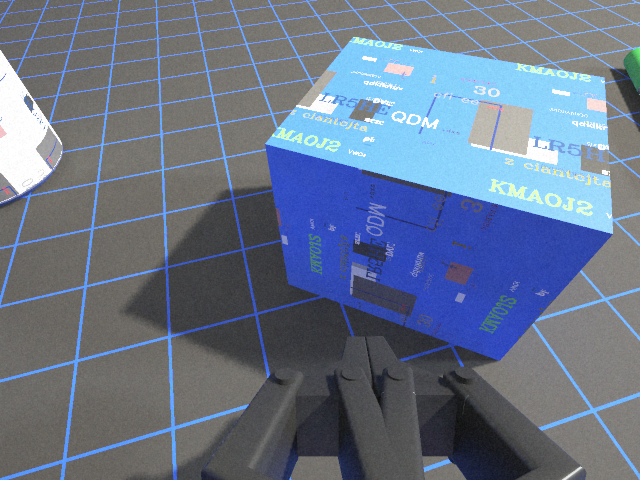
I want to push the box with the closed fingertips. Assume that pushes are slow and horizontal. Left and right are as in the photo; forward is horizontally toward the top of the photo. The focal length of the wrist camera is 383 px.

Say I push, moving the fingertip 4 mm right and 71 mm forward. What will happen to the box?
It slides, and turns clockwise by about 20° (seen from above).

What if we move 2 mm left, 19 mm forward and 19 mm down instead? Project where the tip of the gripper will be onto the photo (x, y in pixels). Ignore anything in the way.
(352, 329)

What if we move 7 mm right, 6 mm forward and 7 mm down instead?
(385, 351)
